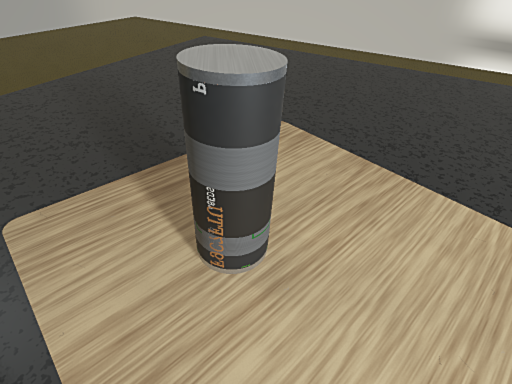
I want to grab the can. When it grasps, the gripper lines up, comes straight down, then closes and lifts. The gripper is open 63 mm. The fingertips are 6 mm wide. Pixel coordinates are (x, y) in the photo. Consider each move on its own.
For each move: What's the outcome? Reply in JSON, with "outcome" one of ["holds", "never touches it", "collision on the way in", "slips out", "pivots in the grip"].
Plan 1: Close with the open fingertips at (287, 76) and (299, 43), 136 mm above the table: {"outcome": "never touches it"}
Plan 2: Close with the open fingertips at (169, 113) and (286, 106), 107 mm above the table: {"outcome": "holds"}
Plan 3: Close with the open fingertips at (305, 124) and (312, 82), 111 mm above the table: {"outcome": "never touches it"}
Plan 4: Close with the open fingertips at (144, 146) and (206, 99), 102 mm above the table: {"outcome": "collision on the way in"}
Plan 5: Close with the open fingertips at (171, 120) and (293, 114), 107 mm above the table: {"outcome": "holds"}
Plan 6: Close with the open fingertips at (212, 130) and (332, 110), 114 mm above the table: {"outcome": "slips out"}
